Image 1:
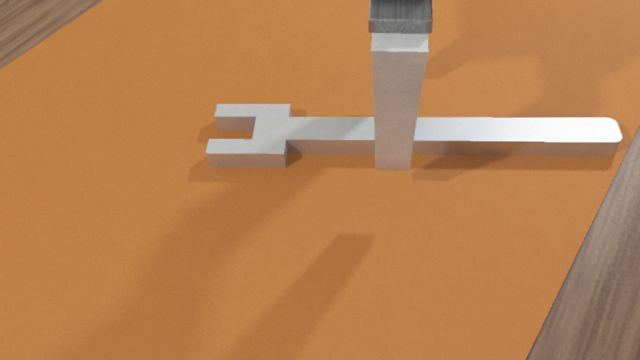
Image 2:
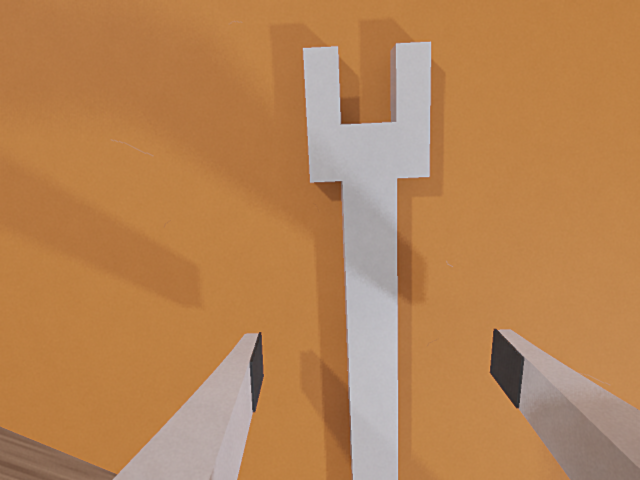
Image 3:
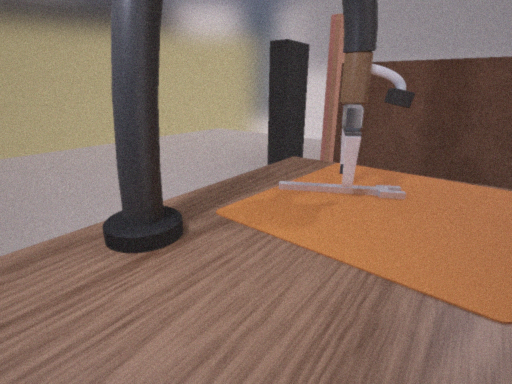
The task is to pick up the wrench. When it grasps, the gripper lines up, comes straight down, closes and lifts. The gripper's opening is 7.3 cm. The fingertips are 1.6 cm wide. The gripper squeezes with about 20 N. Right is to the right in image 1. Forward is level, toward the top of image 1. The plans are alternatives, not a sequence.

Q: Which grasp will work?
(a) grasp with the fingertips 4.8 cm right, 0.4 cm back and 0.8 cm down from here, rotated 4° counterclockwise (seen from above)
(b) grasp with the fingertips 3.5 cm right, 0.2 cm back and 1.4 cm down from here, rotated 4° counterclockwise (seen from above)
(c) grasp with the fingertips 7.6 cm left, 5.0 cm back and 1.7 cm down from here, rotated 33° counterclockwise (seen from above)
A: (b)

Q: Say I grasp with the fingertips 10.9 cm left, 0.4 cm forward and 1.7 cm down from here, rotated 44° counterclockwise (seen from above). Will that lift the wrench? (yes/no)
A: no

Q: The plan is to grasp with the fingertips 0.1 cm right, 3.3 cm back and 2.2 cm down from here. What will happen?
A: A finger hits the wrench on the way in.

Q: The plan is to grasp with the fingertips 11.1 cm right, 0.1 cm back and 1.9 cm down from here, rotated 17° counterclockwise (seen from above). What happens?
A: It swings in the fingers, since they grip too far from its center of mass.

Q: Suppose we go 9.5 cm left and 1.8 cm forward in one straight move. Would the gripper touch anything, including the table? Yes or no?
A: No

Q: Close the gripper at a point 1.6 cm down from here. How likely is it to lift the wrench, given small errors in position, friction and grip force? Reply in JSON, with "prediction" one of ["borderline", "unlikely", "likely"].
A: {"prediction": "likely"}
